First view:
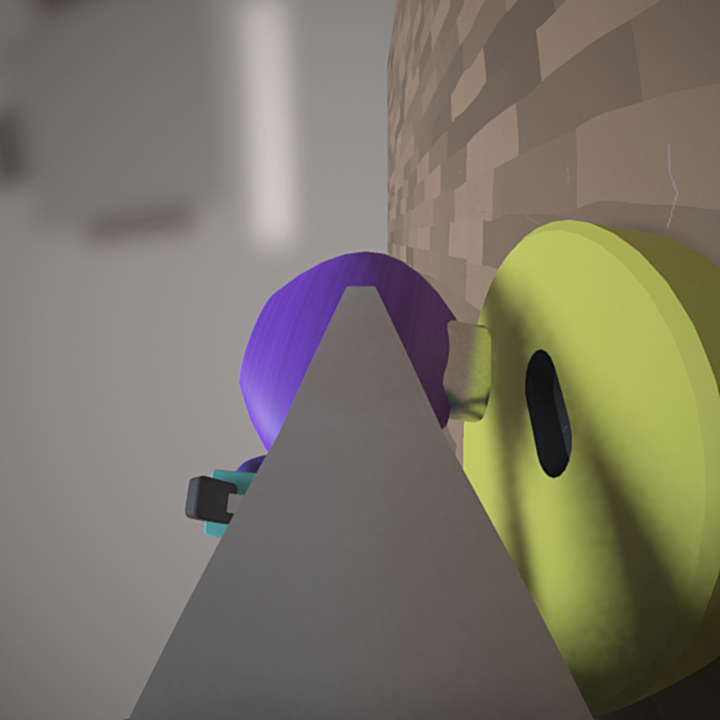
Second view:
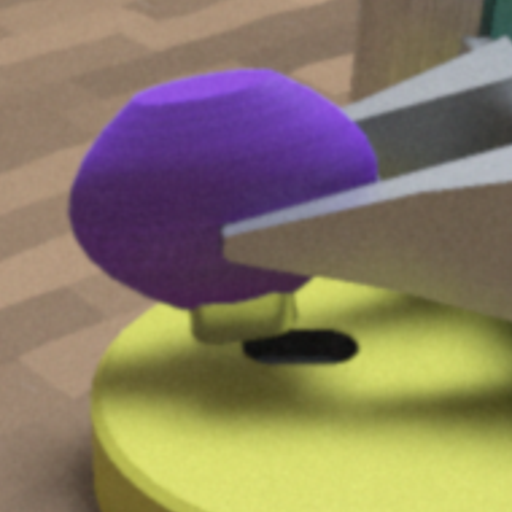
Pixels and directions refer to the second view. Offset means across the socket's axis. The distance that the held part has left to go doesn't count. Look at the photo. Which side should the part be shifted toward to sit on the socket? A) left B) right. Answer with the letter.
B
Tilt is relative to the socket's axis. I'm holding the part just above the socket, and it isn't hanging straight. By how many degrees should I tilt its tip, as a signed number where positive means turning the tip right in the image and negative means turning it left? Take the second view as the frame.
-11°
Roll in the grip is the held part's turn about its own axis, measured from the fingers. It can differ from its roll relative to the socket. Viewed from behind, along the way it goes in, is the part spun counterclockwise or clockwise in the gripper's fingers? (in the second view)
clockwise
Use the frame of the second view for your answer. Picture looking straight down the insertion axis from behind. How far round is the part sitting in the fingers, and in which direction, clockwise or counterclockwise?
9° clockwise
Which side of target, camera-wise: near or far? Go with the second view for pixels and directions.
Near.
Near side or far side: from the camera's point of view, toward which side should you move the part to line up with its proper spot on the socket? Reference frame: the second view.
Far side
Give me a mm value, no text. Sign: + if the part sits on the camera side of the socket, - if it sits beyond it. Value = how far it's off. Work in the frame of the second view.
7
